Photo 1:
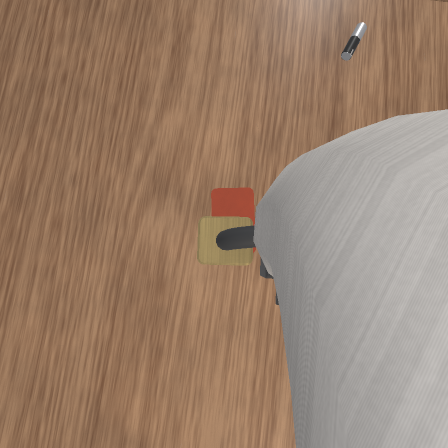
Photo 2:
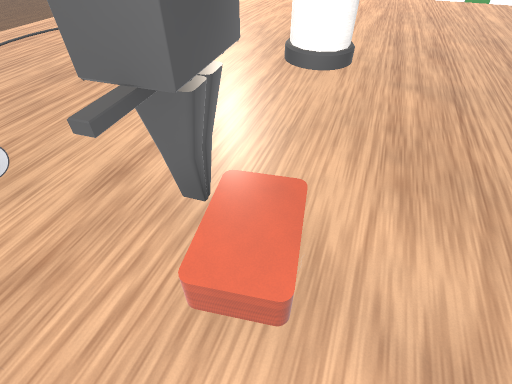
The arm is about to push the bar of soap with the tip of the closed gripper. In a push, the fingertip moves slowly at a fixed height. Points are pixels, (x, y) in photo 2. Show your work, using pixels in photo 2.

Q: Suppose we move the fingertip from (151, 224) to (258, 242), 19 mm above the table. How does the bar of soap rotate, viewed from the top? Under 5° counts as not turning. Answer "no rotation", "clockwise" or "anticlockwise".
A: Center of mass: (252, 236)
Looking along the push, its line passes 9 mm right of the center of mass.
Pushing on the right turns it counterclockwise.
Answer: anticlockwise
